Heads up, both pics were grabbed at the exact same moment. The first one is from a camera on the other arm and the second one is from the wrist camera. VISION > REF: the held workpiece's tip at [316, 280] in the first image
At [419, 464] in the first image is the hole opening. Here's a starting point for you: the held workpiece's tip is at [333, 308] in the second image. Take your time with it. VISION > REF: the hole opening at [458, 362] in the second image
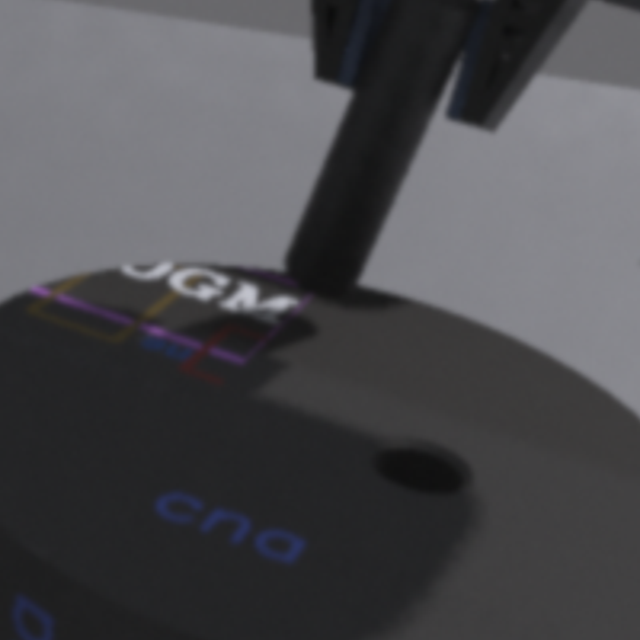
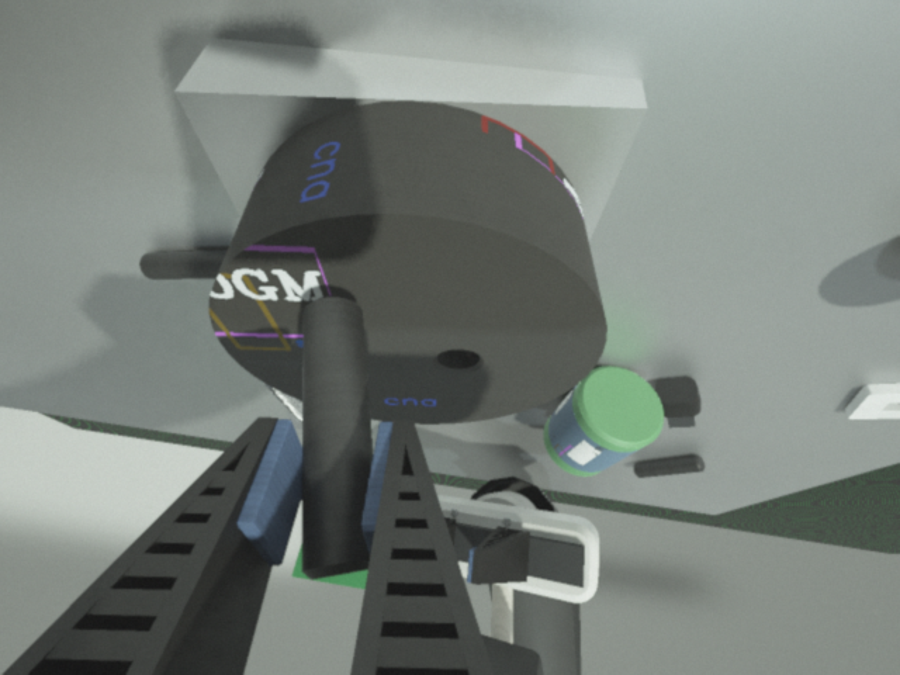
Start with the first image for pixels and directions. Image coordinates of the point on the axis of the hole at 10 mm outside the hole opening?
[438, 396]

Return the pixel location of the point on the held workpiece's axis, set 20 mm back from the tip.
[367, 164]

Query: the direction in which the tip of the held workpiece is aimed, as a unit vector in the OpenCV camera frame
[-0.34, 0.76, 0.56]

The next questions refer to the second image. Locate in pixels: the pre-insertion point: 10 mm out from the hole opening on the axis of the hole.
[458, 395]

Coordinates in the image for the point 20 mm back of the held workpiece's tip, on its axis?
[336, 400]

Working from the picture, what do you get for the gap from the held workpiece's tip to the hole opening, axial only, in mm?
6

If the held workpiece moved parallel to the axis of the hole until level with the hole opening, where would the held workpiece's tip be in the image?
[338, 285]

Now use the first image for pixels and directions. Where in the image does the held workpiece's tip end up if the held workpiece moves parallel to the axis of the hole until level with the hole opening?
[308, 317]

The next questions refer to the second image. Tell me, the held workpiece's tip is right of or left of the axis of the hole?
left

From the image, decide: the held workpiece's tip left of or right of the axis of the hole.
left

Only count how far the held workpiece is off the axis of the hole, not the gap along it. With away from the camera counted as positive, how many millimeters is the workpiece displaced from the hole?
-29 mm

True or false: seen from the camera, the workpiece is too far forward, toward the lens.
True

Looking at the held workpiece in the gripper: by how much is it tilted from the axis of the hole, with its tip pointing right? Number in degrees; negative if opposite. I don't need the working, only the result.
-11

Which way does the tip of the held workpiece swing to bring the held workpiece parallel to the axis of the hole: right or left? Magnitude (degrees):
11 degrees right

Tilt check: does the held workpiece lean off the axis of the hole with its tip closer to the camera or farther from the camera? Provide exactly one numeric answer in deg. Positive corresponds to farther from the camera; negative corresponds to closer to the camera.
-2
